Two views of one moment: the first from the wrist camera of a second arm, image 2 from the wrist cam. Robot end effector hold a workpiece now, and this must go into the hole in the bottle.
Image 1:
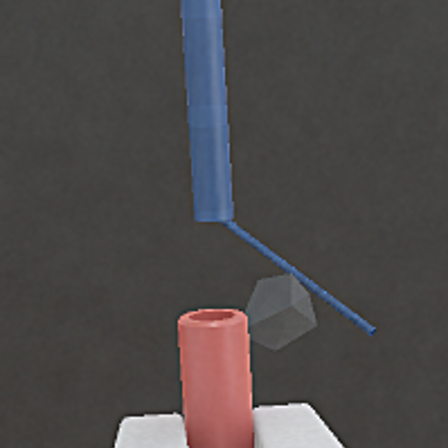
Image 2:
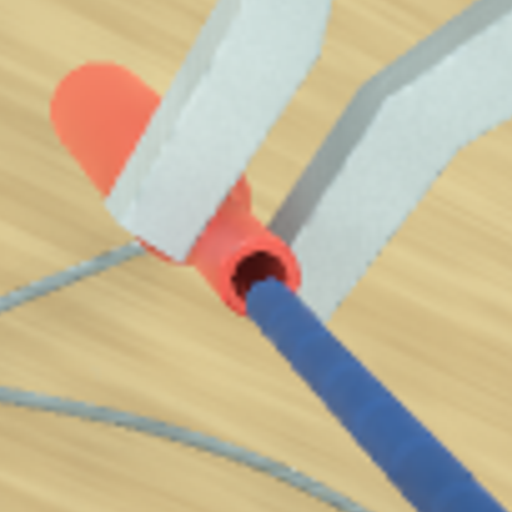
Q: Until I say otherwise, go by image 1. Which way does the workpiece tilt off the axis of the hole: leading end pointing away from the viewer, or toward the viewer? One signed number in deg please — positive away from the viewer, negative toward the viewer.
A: 0

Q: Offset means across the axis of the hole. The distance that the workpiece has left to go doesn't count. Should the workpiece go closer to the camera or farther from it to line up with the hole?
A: Closer
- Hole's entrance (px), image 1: [212, 315]
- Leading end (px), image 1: [214, 218]
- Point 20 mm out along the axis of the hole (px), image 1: [201, 144]
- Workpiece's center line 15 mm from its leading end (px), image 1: [206, 88]
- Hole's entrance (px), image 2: [260, 278]
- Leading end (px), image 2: [269, 303]
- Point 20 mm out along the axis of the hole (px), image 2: [300, 321]
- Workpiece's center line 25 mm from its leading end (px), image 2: [323, 362]
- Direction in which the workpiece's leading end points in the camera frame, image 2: [-0.31, -0.15, 0.94]
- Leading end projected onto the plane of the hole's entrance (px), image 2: [247, 280]
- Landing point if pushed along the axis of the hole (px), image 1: [219, 313]

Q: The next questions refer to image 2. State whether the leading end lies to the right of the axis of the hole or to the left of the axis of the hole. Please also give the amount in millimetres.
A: 1.2 mm left

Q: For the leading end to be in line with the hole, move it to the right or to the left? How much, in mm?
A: 1.2 mm right
